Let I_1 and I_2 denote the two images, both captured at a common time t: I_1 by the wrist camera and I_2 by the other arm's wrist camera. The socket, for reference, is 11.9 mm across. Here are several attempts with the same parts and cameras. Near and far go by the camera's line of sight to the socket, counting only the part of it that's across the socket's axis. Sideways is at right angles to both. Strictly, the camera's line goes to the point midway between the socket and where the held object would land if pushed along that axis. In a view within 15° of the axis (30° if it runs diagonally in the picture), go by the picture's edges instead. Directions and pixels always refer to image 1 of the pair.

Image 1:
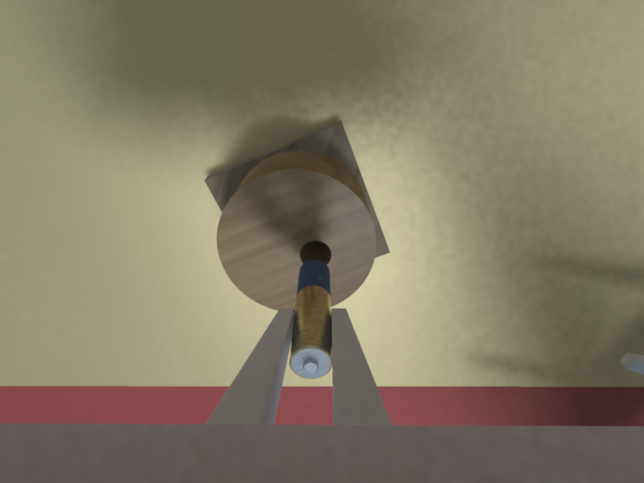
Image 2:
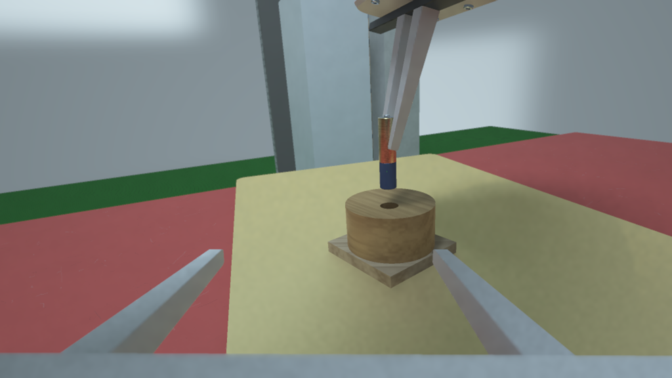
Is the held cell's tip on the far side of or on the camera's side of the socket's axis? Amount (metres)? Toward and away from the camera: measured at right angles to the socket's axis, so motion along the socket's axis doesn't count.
0.0004 m to the far side

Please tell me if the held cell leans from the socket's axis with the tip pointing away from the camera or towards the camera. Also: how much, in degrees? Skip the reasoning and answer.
0°

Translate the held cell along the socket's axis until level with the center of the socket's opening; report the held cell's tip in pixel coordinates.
[315, 255]

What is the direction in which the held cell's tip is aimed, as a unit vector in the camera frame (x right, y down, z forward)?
[0.00, -0.43, 0.90]

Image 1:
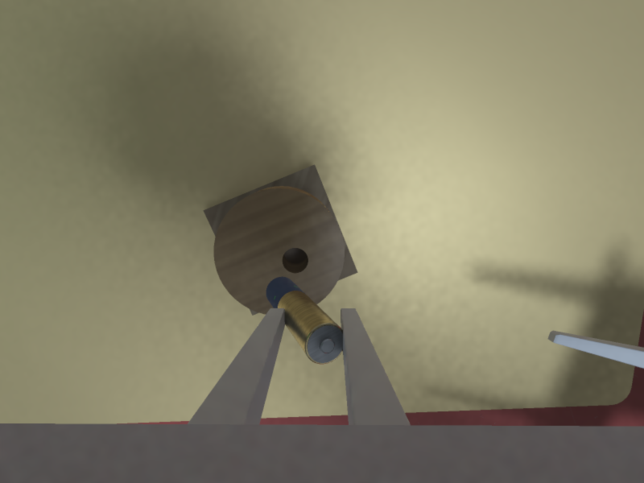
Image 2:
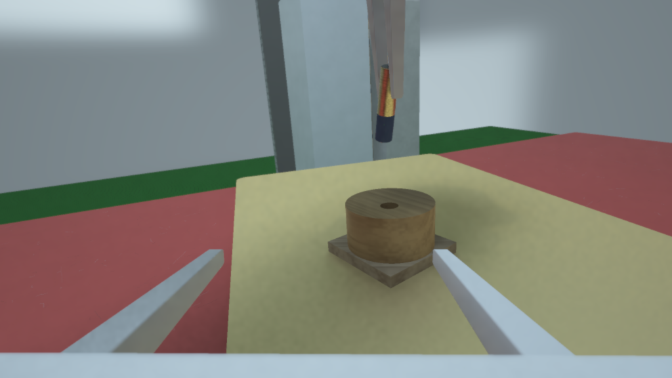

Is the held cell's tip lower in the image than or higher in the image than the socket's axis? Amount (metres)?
0.0009 m lower

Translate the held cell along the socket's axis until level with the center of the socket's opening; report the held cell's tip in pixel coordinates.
[285, 262]

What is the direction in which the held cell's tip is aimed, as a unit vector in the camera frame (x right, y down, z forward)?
[-0.35, -0.17, 0.92]

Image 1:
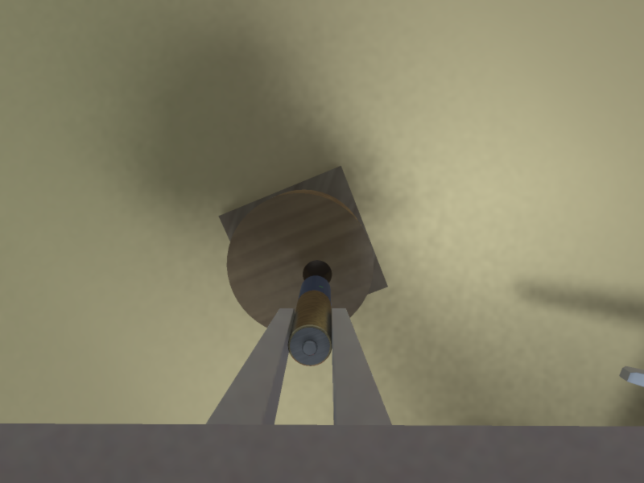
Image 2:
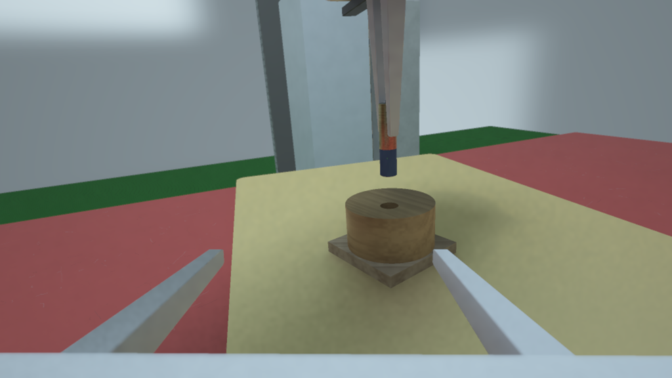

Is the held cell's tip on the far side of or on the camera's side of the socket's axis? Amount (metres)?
0.0000 m

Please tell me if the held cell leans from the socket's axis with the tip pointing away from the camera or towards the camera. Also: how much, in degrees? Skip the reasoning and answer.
0°

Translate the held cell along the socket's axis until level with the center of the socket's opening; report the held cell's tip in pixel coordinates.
[317, 274]

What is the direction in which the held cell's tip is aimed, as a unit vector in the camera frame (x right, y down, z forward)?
[0.02, -0.18, 0.98]

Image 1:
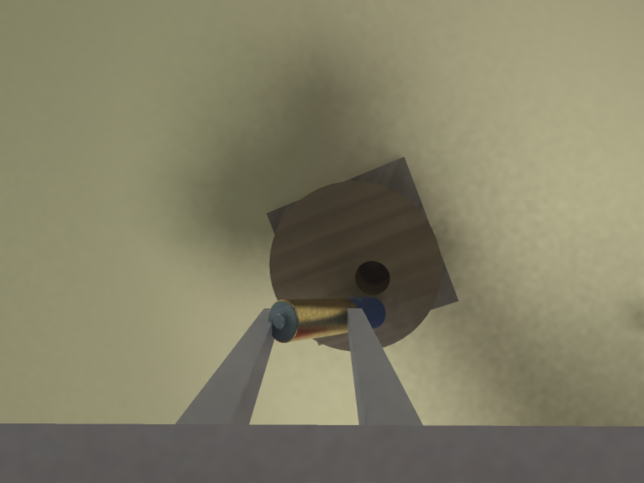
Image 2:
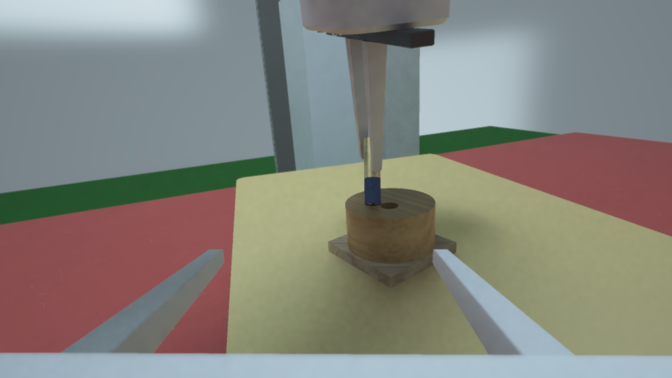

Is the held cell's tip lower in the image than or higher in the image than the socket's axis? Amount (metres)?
0.0113 m lower

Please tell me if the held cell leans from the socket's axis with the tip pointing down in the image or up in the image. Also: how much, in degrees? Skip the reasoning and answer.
11° down

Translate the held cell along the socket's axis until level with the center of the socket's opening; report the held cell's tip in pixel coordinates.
[372, 310]

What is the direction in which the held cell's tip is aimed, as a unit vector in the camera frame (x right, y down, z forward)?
[0.61, 0.10, 0.79]

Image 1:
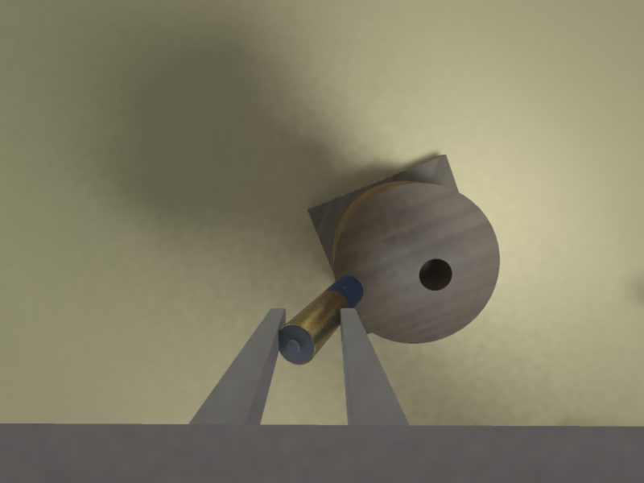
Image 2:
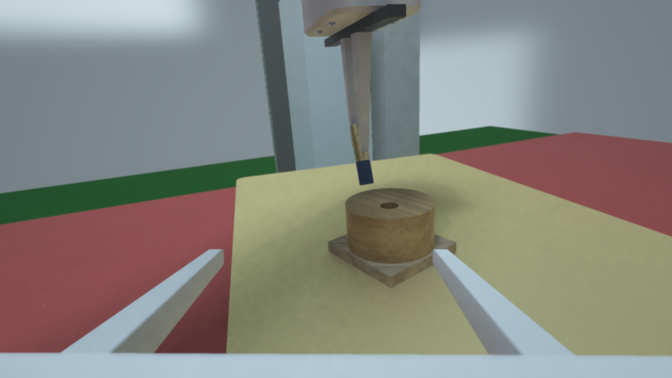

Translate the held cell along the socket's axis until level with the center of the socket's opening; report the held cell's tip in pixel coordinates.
[348, 284]

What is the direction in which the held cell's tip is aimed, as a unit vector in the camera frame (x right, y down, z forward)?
[0.36, -0.18, 0.91]
